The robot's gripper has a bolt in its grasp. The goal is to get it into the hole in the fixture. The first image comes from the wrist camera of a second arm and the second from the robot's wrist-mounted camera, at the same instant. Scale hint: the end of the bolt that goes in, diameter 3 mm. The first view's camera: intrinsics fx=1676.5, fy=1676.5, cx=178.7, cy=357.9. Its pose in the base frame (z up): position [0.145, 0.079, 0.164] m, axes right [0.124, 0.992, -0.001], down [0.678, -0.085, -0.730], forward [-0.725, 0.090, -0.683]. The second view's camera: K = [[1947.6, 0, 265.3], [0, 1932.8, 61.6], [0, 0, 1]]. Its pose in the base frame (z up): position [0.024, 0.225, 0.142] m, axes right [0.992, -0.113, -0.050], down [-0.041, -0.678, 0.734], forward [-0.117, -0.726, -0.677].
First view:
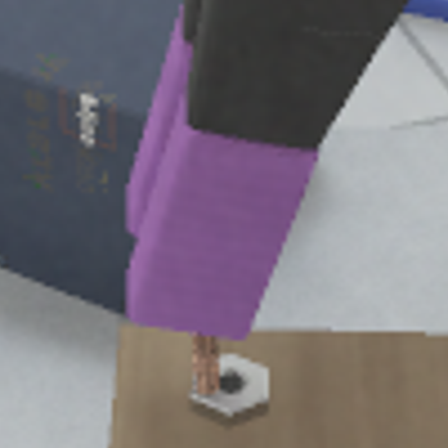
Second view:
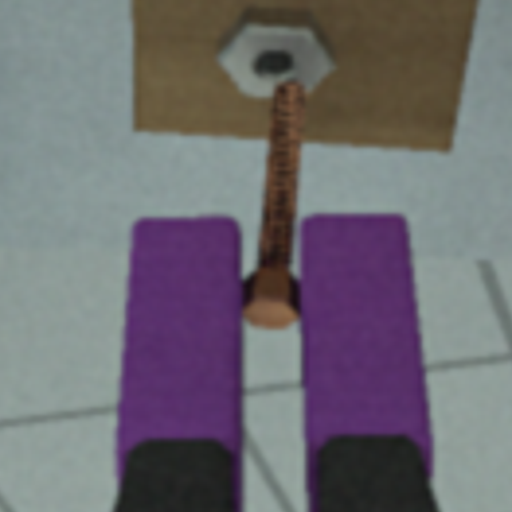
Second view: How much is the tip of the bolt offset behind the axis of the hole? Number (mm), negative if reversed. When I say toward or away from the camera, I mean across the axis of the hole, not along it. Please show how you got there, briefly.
The second view: tip at (290, 89), hole at (275, 66)
The first view: tip at (206, 387), hole at (230, 380)
Let g be the gap along the axis, d the offset away from the second view's camera, and s the offset to the right in the second view
s ≈ 1.4 mm
In the second view it looks 2.0 mm out along the axis: 0.74 g + 0.68 d = 2.0
In the first view it looks -2.7 mm across the axis (right is positive): -1.0 d + 0.02 s = -2.7
Solving: g = 0.2 mm, d = 2.7 mm
=> +2.7
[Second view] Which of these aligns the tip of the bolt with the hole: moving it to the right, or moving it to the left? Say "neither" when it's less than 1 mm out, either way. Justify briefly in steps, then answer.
Tip at (290, 89), hole at (275, 66)
Gap along the axis ≈ 0.2 mm
Pushed straight in, it lands at (290, 87)
Its miss has a component of 15.9 px to the right
Scale that way ≈ 11.47 px/mm
Offset = 15.9 / 11.47 = 1.4 mm
=> Left
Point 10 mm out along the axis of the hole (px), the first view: (232, 317)
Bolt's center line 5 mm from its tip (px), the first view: (205, 355)
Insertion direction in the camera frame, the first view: [0.00, 0.73, 0.68]
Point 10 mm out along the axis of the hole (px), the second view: (269, 153)
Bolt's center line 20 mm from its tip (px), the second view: (272, 278)
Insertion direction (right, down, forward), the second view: [0.05, -0.73, 0.68]
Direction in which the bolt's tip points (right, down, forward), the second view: [0.08, -0.76, 0.64]
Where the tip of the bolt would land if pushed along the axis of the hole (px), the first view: (206, 388)
